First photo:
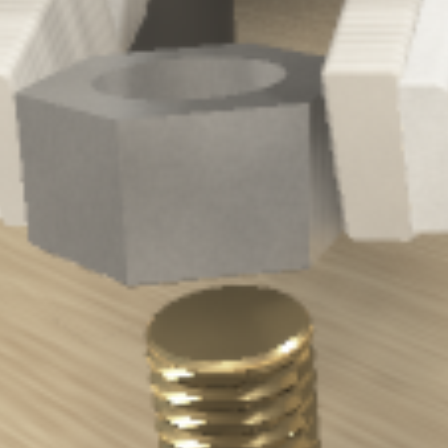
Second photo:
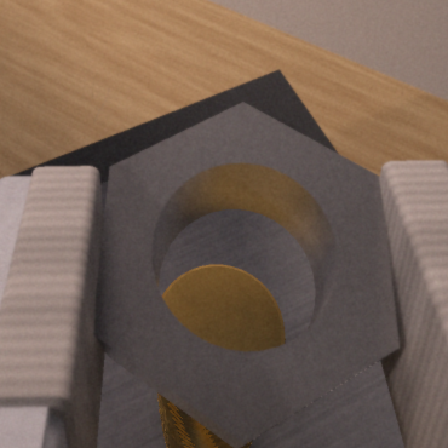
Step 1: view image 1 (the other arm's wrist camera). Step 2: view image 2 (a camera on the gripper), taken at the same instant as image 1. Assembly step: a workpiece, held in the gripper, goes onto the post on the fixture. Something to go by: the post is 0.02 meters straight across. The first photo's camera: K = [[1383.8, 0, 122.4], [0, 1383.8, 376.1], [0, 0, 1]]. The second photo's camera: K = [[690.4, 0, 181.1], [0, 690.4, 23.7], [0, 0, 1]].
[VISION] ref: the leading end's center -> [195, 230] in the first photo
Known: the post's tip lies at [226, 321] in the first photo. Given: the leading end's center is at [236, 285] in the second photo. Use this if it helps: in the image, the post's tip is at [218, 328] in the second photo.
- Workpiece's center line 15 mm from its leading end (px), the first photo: [189, 96]
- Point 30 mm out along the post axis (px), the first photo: [201, 71]
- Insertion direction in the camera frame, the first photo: [0.13, 0.85, 0.51]
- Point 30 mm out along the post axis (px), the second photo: [228, 242]
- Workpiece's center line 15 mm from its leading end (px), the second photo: [242, 255]
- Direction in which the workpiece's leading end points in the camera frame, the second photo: [0.02, 0.55, 0.84]
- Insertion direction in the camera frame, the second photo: [0.00, 0.65, 0.76]
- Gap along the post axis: 12 mm
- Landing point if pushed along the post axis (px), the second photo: [231, 316]
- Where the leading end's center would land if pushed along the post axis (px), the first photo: [206, 327]
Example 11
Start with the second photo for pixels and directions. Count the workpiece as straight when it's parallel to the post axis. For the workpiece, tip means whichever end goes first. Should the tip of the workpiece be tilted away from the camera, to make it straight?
No
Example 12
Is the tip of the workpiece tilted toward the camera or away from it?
away
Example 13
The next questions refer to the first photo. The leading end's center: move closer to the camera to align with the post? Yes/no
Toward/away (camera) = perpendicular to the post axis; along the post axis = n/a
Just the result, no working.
No
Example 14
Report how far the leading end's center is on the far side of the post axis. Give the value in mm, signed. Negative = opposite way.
-1
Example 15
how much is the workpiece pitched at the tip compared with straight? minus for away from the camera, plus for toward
+7°
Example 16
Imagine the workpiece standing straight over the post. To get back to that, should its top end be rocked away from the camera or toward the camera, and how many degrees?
Toward the camera, 7 degrees.
